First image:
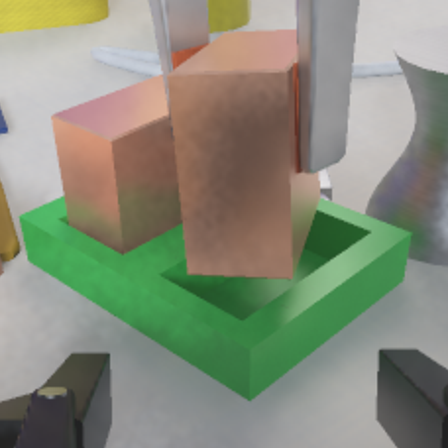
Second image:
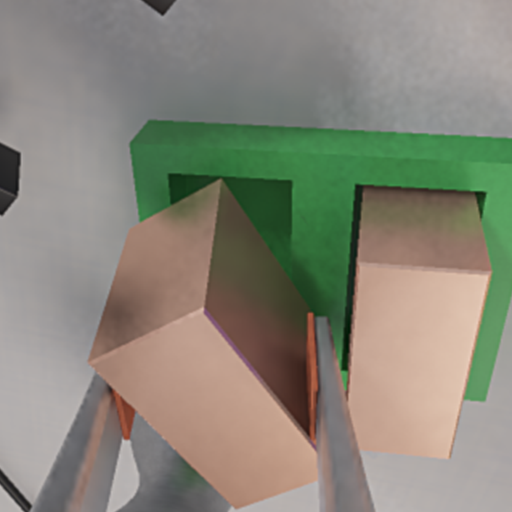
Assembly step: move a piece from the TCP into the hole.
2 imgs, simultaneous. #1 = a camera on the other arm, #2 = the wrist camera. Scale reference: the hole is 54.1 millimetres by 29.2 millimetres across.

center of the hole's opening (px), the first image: (268, 252)
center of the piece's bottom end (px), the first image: (260, 235)
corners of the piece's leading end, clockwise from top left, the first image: (236, 200), (317, 202), (290, 279), (190, 275)
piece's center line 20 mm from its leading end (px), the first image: (256, 161)
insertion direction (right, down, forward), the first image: [0.04, 0.80, 0.60]
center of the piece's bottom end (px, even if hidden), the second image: (233, 282)
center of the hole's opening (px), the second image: (233, 277)
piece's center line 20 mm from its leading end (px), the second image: (229, 334)
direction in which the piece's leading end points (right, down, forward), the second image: [0.00, -0.66, 0.75]
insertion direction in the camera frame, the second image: [0.13, -0.60, 0.79]
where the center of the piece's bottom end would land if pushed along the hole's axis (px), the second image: (238, 270)
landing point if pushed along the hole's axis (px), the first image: (259, 254)
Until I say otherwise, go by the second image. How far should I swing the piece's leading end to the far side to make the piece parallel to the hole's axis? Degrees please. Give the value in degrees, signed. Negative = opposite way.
1
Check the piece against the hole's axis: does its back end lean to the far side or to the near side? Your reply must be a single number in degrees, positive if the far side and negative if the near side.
1
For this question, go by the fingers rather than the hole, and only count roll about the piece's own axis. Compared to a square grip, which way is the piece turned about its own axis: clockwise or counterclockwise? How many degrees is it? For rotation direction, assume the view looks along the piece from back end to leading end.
30 degrees counterclockwise
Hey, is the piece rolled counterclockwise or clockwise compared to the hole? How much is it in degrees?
30 degrees counterclockwise
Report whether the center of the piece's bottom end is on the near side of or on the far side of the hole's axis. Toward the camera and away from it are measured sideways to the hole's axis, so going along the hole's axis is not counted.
near side
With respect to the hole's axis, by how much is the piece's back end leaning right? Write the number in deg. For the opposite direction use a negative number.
8
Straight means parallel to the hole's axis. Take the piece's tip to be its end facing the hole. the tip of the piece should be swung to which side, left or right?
right
